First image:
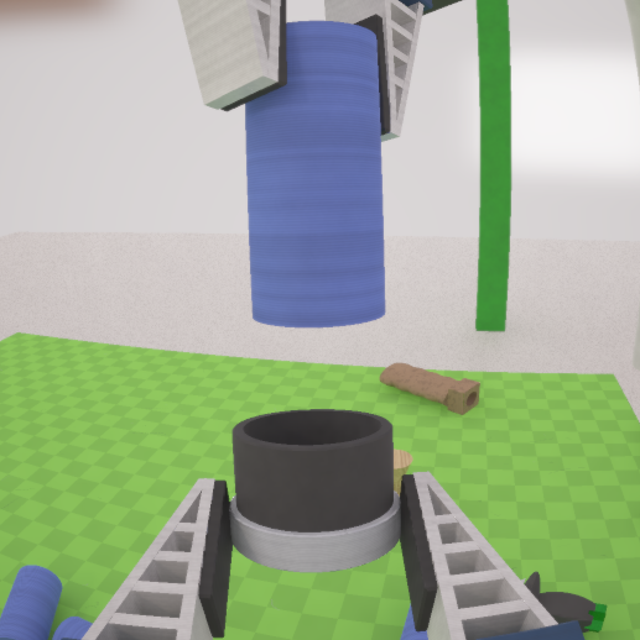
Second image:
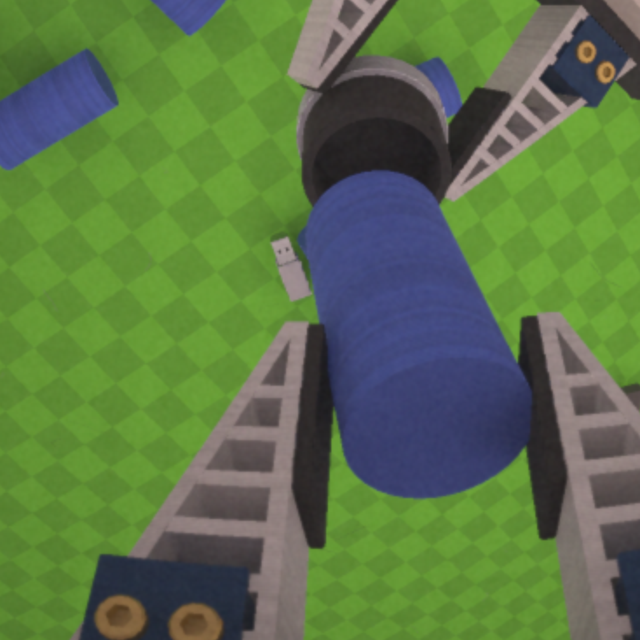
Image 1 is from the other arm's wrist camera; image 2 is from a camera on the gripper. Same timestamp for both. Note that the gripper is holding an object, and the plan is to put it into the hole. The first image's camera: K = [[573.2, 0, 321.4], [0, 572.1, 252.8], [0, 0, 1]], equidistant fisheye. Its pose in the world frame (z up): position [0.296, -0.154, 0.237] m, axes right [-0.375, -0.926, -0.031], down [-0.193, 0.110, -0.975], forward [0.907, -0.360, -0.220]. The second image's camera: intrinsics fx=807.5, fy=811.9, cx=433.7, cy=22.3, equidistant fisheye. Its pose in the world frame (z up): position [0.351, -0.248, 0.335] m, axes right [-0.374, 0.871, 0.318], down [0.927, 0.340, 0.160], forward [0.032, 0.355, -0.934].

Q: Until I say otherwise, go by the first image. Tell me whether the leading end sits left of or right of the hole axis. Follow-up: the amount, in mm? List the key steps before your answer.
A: Leading end at (318,313), hole at (312,426)
Gap along the axis ≈ 22.5 mm
Pushed straight in, it lands at (322,425)
Its miss has a component of 9.7 px right
Scale that way ≈ 5.02 px/mm
Offset = 9.7 / 5.02 = 1.9 mm
=> Right, 1.9 mm
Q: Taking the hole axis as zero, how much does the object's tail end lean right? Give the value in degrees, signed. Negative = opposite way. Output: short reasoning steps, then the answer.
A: Leading end at (318,313)
50 mm back along its center line: (310,60)
If it were straight, that would be at (312,70)
The difference has a component of 1.4 px left
At about 4.96 px/mm, that's 1.4 / 4.96 = 0.3 mm
Its tail end leans asin(0.3 / 50) = 0° that way
=> 0
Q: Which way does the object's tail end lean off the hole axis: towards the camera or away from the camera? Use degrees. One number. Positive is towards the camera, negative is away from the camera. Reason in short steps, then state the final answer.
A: If it were straight, the object would be seen about 87° from end-on
It's seen about 79° from end-on
Its tail end leans 87 - 79 = 8° towards the camera, so its leading end points away from the camera
=> 8
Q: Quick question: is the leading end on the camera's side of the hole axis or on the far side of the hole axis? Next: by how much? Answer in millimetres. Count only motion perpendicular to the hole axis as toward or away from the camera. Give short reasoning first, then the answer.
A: The first image: leading end at (318,313), hole at (312,426)
The second image: leading end at (375,233), hole at (377,175)
Let g be the gap along the axis, d the offset away from the first image's camera, and s the offset to the right in the first image
s ≈ 1.9 mm
In the first image it looks 21.9 mm out along the axis: 0.97 g + 0.25 d = 21.9
In the second image it looks -1.6 mm across the axis (right is positive): -0.77 d - 0.64 s = -1.6
Solving: g = 22.4 mm, d = 0.5 mm
=> Far side, 0.5 mm
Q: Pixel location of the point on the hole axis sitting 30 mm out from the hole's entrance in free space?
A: (307,276)
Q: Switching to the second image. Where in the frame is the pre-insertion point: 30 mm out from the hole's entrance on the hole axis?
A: (387,261)
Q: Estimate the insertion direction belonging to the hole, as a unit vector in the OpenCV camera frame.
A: [-0.12, -0.35, 0.93]
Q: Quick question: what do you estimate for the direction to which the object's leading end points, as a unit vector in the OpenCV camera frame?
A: [-0.22, -0.26, 0.94]
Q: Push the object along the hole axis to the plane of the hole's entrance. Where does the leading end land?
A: (368,171)
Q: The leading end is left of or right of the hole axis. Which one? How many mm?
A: Left, 1.6 mm
